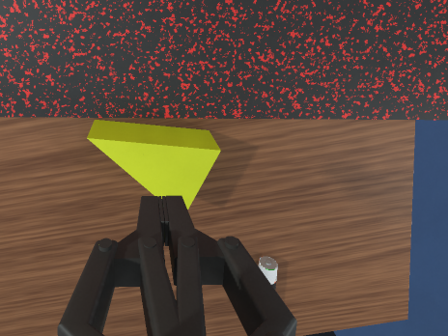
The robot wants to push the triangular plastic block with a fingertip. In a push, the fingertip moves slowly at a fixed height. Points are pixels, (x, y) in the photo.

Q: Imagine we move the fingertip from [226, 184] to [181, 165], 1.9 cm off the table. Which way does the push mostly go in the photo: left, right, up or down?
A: left

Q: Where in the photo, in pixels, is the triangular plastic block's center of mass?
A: [162, 158]

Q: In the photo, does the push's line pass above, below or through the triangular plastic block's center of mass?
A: Through it

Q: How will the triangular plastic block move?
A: It slides along with almost no turn.
